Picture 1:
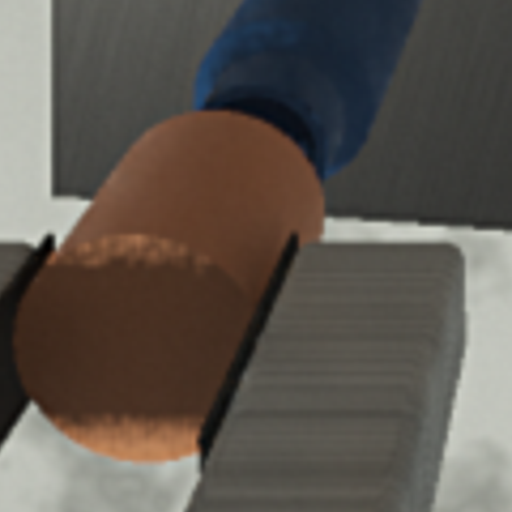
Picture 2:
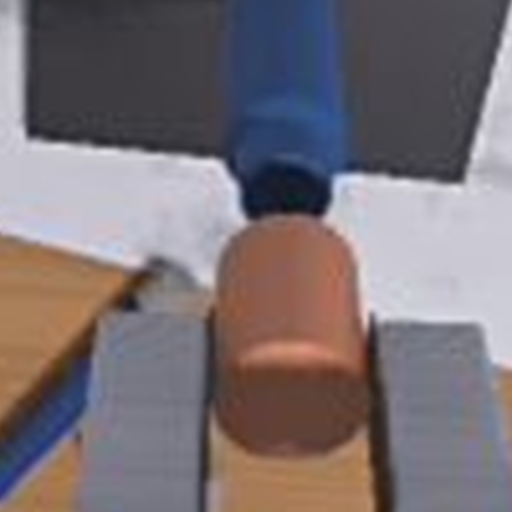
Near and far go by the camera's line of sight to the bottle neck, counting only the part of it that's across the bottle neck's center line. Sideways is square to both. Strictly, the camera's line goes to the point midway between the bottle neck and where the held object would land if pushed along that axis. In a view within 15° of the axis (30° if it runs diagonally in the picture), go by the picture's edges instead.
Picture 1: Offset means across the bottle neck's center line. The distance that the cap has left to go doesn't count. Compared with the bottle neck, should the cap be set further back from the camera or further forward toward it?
Further back
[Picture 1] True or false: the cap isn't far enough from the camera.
True
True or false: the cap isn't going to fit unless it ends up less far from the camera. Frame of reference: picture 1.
False
